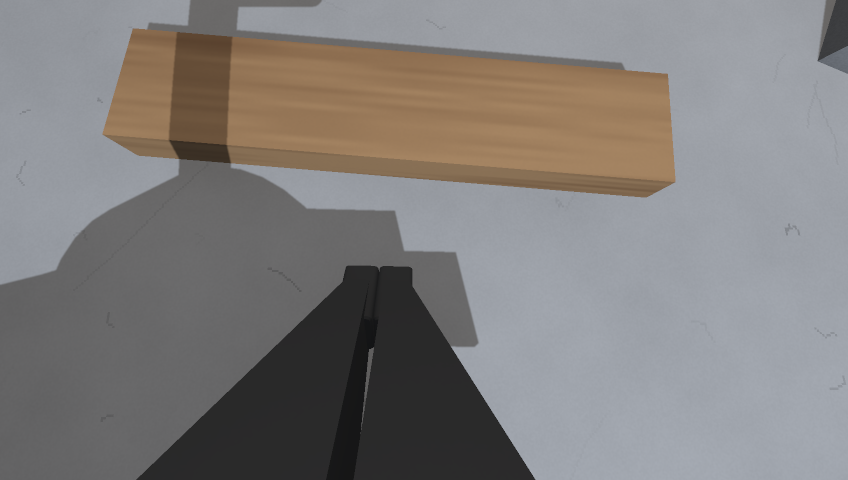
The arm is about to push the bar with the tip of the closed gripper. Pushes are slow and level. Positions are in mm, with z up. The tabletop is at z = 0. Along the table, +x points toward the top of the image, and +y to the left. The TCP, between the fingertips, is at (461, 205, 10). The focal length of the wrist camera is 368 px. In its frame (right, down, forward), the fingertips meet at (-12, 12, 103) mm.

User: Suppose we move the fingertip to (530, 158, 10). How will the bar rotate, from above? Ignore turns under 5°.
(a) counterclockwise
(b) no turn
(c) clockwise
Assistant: a

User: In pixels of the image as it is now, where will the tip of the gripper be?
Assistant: (532, 70)

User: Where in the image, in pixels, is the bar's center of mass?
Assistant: (397, 115)

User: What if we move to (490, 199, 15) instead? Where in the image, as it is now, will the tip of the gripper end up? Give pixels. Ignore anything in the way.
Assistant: (401, 178)
